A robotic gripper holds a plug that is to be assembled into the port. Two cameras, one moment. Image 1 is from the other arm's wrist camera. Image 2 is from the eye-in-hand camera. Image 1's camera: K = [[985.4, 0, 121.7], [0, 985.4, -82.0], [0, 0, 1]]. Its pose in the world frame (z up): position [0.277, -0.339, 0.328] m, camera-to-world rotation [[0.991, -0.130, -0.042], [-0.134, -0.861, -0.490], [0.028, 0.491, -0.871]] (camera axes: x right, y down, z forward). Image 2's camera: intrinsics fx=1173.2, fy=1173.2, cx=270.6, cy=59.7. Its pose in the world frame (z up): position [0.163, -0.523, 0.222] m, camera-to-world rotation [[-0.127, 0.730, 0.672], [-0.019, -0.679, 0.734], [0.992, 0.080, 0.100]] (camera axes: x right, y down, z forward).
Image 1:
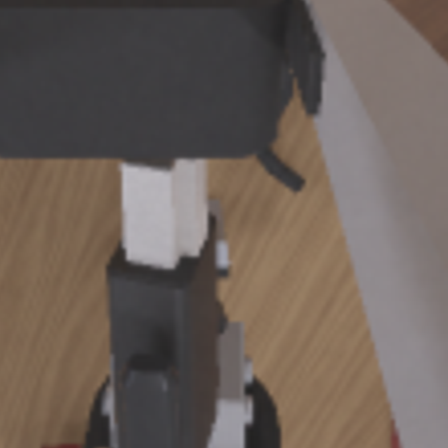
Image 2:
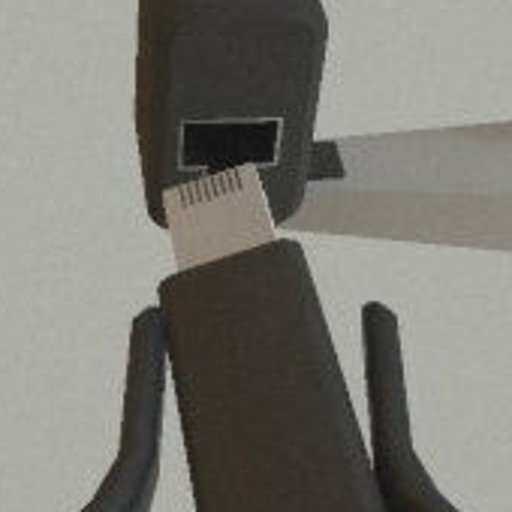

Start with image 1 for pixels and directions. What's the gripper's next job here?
Tilt the plug's tail end 3° left and 2° to the far side, pivoting on its tip. Twist it 20° clockwise, as seen from its tail end. Move the plug 3 mm left and 3 mm to the near side. Then push it straight in.
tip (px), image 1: (159, 143)
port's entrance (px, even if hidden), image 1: (137, 115)
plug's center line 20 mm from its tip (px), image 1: (164, 269)
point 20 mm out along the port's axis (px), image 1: (136, 244)
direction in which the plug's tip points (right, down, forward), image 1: [-0.04, -0.94, -0.33]
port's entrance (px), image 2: (229, 143)
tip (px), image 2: (214, 193)
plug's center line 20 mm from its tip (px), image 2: (245, 320)
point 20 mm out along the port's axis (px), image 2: (256, 256)
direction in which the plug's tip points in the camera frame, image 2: [-0.21, -0.61, 0.76]
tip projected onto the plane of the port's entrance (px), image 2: (207, 162)
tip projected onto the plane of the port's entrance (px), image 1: (160, 104)
